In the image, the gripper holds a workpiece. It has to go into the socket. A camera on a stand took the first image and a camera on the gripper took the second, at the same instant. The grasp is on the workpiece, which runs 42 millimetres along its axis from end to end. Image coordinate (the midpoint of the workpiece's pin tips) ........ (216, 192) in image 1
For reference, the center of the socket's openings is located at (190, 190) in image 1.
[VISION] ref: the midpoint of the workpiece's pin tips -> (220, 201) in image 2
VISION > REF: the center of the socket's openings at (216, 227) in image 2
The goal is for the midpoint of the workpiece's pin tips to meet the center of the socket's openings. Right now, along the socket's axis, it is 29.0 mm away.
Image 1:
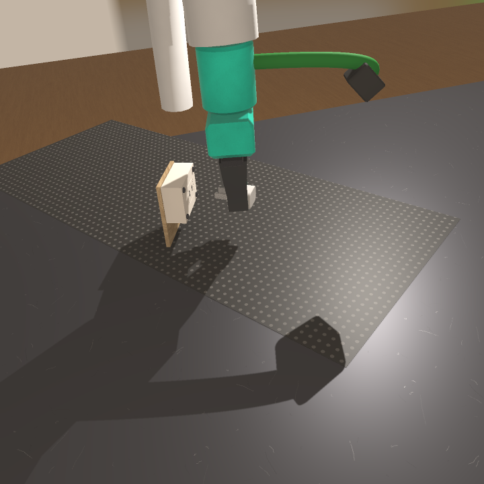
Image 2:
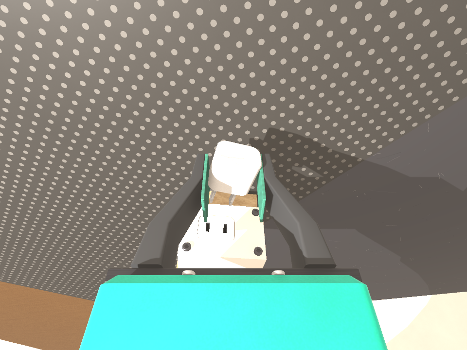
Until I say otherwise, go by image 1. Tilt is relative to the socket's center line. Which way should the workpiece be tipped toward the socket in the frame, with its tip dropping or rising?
dropping
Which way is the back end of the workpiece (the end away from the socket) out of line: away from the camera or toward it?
Toward it
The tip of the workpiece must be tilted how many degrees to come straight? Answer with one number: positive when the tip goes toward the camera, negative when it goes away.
+8°
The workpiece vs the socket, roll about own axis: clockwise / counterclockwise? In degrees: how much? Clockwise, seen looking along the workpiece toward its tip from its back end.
0°
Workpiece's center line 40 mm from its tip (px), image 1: (251, 196)
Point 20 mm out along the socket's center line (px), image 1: (208, 190)
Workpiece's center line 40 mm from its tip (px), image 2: (238, 156)
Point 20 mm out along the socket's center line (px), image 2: (218, 211)
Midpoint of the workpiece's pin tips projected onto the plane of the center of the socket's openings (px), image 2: (217, 225)
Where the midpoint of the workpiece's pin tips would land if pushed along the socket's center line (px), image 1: (191, 192)
